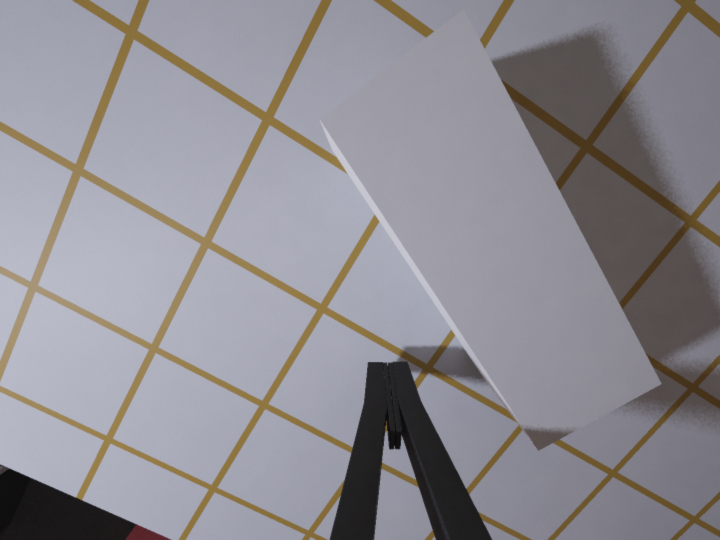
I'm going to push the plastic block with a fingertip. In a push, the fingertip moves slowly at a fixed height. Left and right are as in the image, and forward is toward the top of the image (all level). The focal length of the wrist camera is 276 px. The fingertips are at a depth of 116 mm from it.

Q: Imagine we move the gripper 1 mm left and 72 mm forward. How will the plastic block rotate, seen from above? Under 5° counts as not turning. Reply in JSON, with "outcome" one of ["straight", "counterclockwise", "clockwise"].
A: {"outcome": "clockwise"}

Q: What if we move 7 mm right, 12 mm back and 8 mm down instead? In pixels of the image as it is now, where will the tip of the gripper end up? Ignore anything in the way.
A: (400, 384)

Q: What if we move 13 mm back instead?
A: (386, 399)
